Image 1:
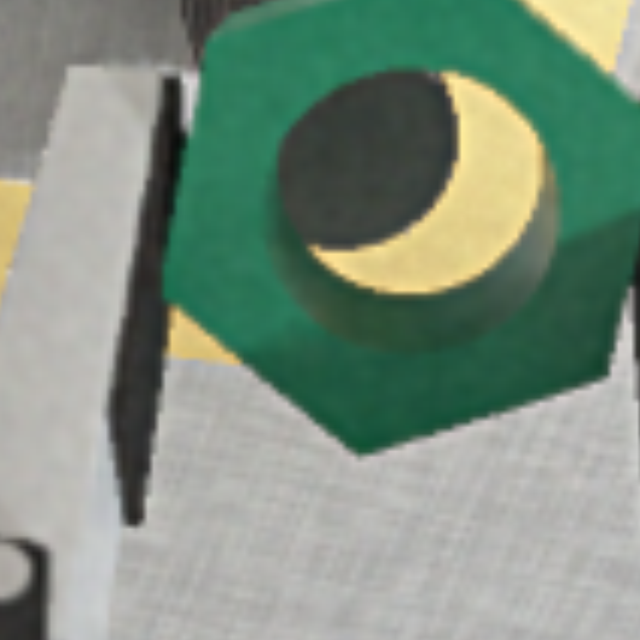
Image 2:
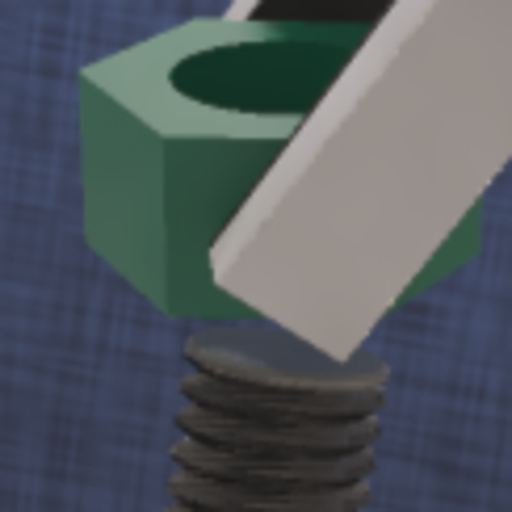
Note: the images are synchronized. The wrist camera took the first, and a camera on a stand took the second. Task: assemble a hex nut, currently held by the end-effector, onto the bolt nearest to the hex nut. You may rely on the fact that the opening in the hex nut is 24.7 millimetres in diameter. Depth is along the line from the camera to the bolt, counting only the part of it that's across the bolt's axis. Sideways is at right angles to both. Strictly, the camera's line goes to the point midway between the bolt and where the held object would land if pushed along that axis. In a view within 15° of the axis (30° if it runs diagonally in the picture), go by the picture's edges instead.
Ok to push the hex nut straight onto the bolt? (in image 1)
No. Tilt the hex nut's tail end 6° right and 14° away from the camera, pivoting on its leading end. Move the hex nut 4.2 mm left. Then slide it straight on.
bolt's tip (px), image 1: (348, 148)
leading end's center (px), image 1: (409, 168)
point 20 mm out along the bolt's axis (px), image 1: (388, 224)
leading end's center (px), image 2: (282, 250)
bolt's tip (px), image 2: (289, 350)
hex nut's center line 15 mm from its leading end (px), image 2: (282, 123)
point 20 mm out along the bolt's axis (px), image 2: (314, 174)
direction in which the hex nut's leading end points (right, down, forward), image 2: [-0.03, 0.88, 0.48]
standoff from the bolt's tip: 10.5 mm
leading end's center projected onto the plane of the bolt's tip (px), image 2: (269, 341)
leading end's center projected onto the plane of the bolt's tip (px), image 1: (387, 131)
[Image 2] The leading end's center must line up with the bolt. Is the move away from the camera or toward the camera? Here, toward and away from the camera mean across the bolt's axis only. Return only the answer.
toward
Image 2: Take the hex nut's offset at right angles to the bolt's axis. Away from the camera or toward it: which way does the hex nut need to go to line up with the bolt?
toward
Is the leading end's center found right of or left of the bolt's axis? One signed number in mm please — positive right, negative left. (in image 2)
-2.3
